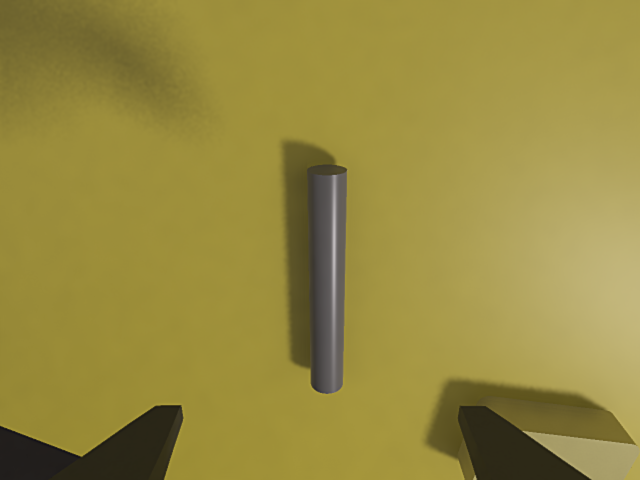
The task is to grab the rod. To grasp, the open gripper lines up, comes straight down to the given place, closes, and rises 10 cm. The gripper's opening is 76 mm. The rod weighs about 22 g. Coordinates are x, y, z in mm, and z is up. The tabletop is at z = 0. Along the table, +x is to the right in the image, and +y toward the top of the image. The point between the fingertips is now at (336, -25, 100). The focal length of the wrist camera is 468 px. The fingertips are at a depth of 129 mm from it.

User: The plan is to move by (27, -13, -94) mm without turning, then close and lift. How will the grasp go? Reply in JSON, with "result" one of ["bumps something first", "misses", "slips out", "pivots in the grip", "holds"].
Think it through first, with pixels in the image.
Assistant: Open fingertips: (296, 283) and (458, 283)
Their height above the table: 6 mm
Way in: clear.
The fingers overlap it by 11 mm from their tips.
Width at the pads: 16 mm
Once gripped, the pads press on it head-on.
Weight: about 22 g
Center of mass: (327, 287), 1 mm horizontally from the middle of where it's gripped
The pads can hold that.
Answer: {"result": "holds"}

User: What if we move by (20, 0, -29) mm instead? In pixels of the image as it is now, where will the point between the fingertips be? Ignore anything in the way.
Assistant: (379, 346)

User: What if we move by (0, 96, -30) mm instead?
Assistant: (320, 28)

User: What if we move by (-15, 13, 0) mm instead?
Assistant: (265, 373)

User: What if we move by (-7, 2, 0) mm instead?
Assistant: (295, 406)

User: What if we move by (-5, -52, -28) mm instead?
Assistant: (306, 460)

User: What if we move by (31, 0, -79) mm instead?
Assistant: (393, 275)
